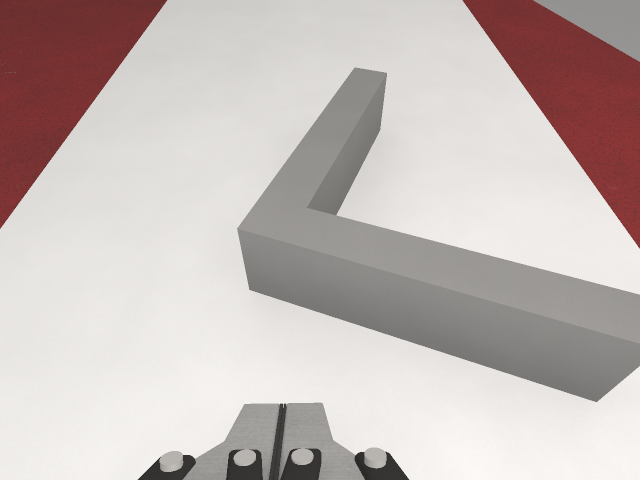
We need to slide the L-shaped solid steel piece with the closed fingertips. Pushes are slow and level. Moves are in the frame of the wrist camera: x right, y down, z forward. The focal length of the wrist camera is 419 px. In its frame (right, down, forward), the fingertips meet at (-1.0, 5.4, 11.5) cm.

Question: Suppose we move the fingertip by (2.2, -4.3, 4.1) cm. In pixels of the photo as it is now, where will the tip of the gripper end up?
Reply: (352, 269)

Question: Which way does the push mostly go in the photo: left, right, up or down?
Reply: up

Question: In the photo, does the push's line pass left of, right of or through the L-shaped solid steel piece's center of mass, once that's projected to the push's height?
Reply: Through it

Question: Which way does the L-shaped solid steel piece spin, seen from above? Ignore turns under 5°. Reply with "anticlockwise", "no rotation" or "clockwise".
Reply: no rotation
